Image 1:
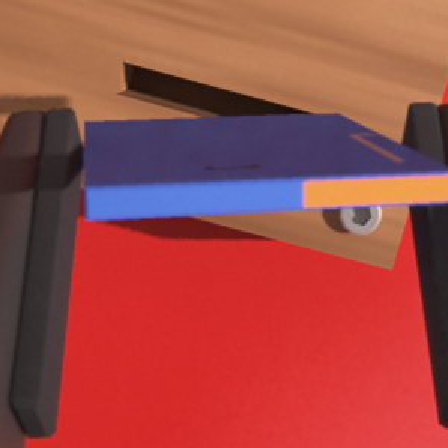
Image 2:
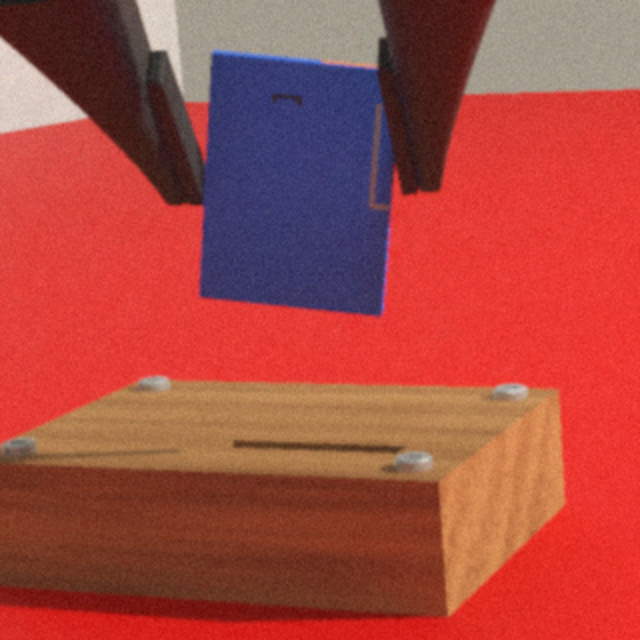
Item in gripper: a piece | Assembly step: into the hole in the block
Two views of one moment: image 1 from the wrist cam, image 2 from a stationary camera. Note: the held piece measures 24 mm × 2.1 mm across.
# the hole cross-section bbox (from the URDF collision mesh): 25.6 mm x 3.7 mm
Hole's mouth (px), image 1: (229, 107)
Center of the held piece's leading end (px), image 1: (213, 127)
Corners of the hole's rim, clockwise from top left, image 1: (123, 61), (342, 120), (333, 152), (115, 93)
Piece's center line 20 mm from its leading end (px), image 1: (247, 163)
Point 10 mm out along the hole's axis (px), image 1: (227, 113)
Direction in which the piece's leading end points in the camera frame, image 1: [-0.17, -0.20, 0.96]
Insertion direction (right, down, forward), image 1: [-0.02, -0.15, 0.99]
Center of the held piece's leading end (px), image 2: (290, 306)
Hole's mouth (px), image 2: (312, 446)
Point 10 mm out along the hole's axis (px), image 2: (306, 373)
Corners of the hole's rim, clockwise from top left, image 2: (220, 447), (232, 440), (407, 446), (396, 453)
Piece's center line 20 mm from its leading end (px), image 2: (300, 154)
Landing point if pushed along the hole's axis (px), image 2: (302, 448)
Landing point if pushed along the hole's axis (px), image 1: (218, 113)

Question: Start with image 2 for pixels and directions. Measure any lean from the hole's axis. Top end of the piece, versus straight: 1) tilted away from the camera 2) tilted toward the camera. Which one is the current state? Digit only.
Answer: 2

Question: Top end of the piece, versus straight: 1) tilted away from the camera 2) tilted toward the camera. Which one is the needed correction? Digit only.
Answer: 1

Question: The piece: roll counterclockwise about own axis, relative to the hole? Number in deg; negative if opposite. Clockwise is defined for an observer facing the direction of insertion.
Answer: +16.0

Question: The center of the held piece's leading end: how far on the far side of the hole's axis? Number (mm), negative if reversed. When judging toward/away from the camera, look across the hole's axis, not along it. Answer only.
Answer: -0.5

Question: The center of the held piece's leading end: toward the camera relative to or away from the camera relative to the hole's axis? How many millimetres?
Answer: 0.5 mm toward

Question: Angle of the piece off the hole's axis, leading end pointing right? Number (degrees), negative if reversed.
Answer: -8.3

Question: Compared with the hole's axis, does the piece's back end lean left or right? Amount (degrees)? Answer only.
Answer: 8.3 degrees right

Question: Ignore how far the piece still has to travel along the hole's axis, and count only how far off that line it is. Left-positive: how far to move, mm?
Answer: -1.3 mm

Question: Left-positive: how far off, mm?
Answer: 1.3 mm
